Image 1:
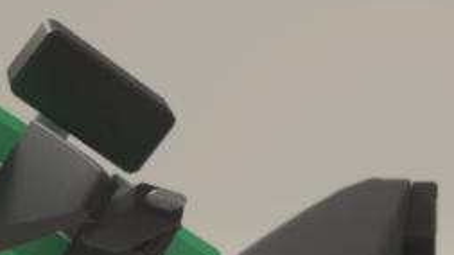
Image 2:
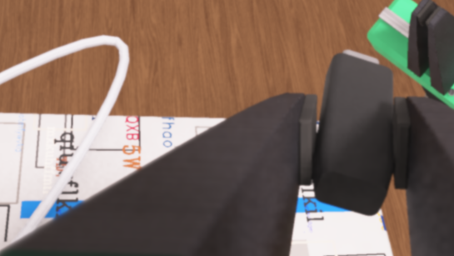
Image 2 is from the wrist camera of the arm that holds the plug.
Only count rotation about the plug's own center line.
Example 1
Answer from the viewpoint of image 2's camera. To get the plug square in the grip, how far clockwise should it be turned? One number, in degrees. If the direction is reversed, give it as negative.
-17

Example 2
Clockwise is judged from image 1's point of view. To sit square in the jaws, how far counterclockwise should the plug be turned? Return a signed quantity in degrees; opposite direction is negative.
-17
